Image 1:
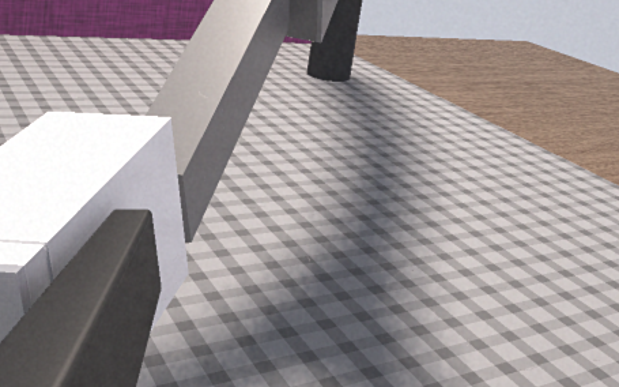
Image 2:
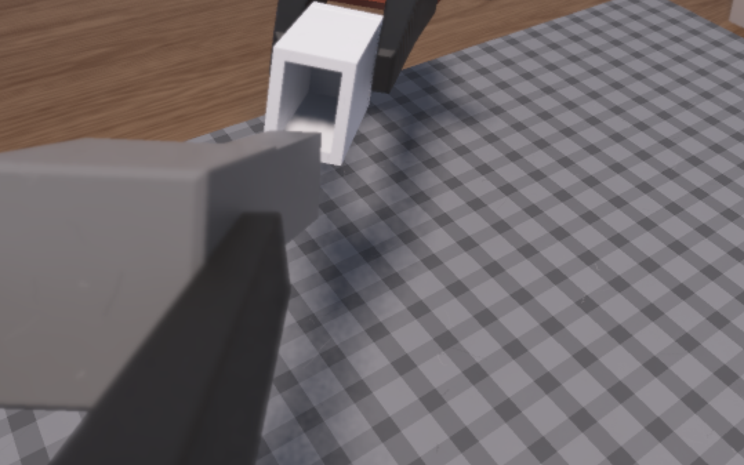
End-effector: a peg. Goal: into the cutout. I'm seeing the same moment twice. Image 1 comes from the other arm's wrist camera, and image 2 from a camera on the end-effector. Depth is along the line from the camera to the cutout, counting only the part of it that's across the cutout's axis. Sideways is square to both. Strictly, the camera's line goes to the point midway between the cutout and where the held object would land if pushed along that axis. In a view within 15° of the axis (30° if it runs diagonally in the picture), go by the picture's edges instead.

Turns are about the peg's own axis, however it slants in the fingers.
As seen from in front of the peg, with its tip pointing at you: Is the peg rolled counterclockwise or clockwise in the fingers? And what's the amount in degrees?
counterclockwise, 3 degrees
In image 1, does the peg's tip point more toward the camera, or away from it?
toward
